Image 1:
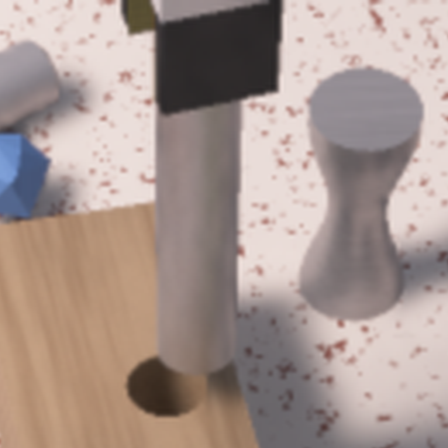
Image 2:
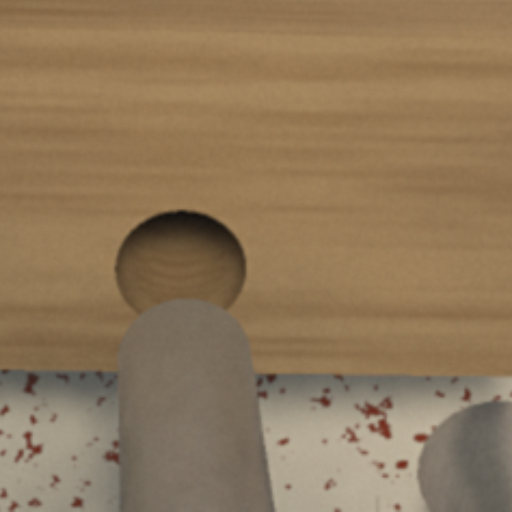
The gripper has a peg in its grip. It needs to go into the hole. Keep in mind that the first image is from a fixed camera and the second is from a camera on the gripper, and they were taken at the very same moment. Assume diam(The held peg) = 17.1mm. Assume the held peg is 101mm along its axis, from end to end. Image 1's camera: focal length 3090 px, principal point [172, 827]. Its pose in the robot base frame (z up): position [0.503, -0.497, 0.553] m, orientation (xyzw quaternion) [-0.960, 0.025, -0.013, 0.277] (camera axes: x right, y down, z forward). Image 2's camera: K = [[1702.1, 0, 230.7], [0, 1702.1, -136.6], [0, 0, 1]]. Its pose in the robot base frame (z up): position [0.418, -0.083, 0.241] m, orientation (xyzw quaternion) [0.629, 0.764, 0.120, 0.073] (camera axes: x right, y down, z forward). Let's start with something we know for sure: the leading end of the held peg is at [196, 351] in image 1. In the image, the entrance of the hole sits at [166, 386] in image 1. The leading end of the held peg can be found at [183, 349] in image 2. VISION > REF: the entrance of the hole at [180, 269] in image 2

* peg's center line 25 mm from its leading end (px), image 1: [197, 268]
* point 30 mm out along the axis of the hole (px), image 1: [168, 291]
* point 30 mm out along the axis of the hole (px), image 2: [183, 399]
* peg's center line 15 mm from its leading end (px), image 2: [189, 417]
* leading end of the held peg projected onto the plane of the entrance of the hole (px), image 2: [182, 312]
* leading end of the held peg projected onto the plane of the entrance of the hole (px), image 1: [195, 379]
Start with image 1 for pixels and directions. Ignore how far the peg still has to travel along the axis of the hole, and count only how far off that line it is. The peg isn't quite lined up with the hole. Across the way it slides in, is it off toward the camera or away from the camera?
away
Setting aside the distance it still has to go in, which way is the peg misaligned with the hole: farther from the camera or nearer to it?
Farther
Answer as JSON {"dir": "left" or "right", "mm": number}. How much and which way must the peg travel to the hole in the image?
{"dir": "left", "mm": 6.1}
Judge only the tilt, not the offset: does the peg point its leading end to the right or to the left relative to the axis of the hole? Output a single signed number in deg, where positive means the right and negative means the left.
+1
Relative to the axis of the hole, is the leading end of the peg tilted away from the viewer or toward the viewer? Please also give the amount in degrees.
toward, 2°
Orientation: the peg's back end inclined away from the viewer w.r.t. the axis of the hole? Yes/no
yes
